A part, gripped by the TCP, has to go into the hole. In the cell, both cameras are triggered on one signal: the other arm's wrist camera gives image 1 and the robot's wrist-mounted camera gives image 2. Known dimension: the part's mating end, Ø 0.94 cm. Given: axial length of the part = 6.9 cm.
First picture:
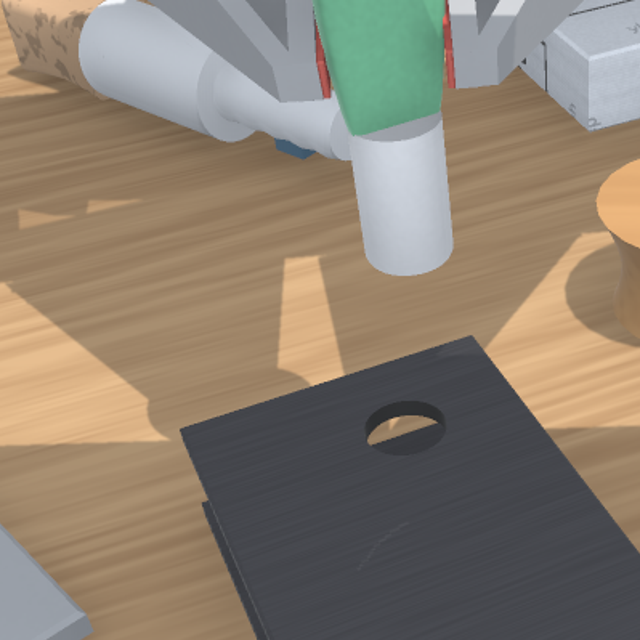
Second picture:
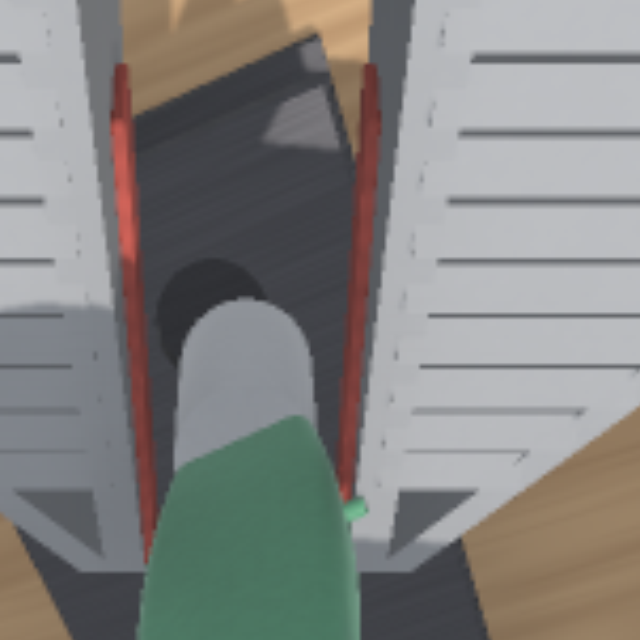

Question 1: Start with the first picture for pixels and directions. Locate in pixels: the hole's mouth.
(405,427)

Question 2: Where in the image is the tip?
(409,251)

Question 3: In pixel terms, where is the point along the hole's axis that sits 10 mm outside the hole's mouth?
(396,358)

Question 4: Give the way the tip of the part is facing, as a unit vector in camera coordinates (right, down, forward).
[0.05, 0.73, 0.68]

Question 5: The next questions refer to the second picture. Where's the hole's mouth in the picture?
(213,323)

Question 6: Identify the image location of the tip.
(245,368)

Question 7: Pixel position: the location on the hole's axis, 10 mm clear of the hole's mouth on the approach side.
(211,369)

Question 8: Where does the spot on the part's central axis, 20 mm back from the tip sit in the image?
(246,492)

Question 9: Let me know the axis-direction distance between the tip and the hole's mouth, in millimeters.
21.0 mm

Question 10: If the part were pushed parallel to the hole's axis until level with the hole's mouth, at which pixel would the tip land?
(245,268)

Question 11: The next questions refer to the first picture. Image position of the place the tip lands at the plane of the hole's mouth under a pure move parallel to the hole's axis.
(427,402)

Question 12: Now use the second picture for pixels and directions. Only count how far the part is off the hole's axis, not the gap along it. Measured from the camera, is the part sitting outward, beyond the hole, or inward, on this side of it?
Inward

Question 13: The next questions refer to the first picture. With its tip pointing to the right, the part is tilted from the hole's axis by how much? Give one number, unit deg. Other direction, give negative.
0
